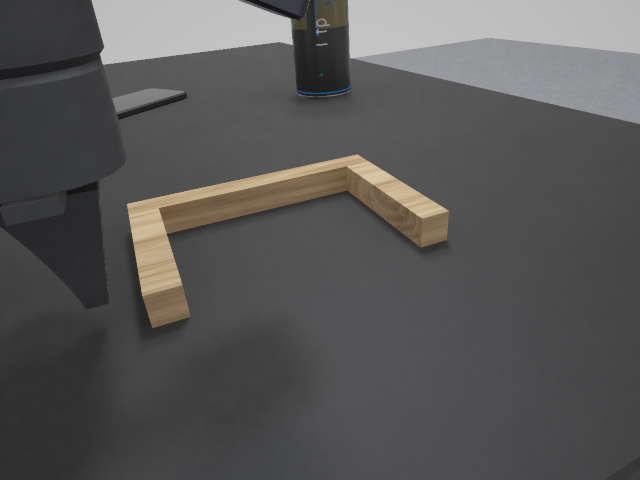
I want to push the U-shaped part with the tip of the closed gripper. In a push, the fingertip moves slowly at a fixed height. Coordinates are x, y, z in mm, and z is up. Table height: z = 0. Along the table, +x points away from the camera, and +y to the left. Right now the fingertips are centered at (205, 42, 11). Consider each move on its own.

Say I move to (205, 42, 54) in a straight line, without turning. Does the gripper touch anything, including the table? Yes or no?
No

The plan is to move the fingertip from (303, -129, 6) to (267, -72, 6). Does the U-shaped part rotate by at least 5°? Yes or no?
Yes

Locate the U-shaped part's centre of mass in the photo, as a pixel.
(270, 210)

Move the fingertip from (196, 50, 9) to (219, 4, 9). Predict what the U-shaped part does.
It slides, and turns counterclockwise by about 5° (seen from above).

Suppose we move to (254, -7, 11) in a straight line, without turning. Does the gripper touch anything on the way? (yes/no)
yes

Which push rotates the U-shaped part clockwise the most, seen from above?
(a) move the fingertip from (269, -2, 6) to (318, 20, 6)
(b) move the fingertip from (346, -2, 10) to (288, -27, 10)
(a)

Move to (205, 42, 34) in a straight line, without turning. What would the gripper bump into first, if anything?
Nothing

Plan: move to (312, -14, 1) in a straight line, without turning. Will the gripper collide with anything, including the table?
Yes.

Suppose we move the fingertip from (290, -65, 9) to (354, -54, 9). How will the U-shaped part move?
It slides, and turns counterclockwise by about 15° (seen from above).
